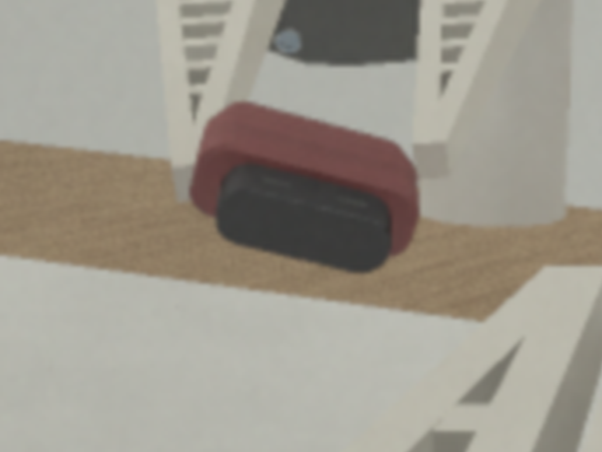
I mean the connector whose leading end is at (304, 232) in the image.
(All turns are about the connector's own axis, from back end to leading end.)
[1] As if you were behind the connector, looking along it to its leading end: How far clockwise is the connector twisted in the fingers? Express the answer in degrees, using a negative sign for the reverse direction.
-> -24
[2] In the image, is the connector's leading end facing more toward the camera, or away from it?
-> toward
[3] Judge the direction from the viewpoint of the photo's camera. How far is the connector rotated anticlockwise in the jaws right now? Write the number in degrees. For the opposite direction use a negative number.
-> -24
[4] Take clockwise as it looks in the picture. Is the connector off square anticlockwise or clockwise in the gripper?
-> clockwise
